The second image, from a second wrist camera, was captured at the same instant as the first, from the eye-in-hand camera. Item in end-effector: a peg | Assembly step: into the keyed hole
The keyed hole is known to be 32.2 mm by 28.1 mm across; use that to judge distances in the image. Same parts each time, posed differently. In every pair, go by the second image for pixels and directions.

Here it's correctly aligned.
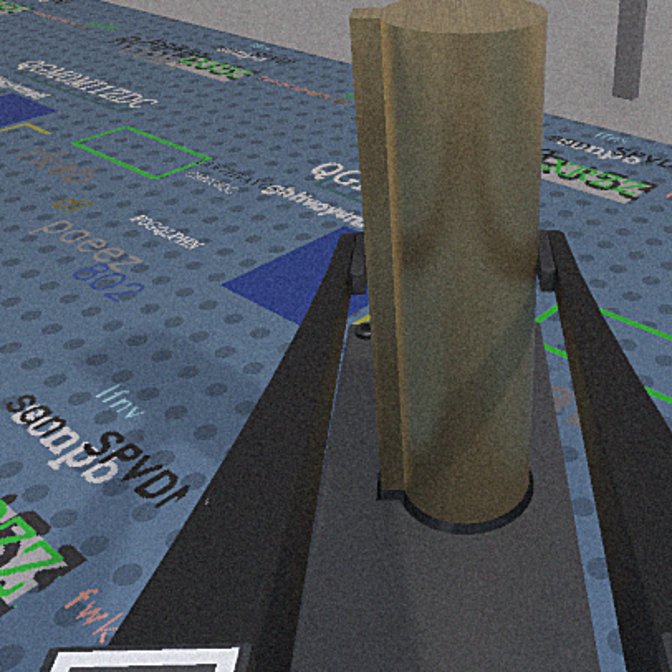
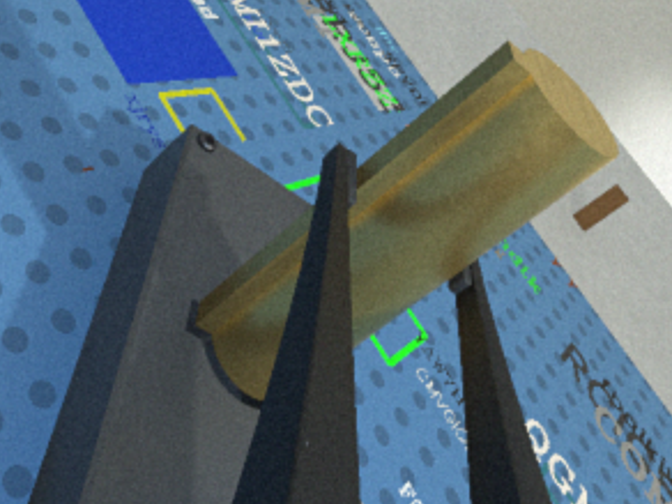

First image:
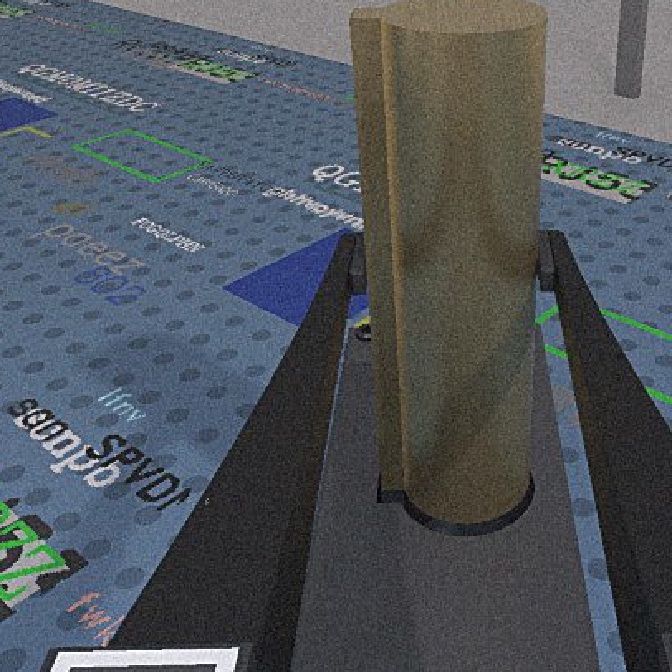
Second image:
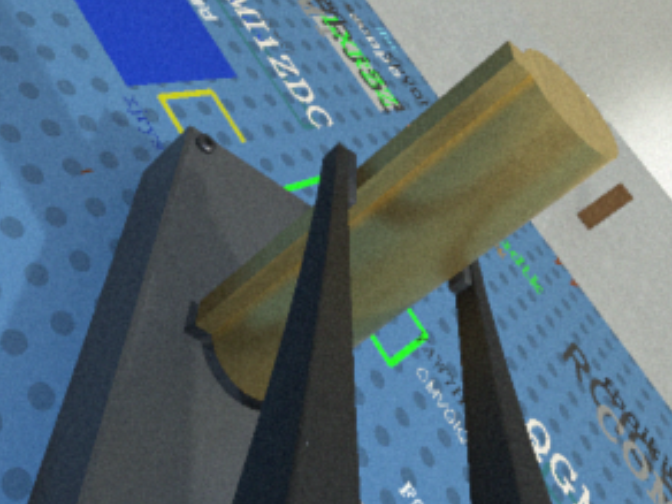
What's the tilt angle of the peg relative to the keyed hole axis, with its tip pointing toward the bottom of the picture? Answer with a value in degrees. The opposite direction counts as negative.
0
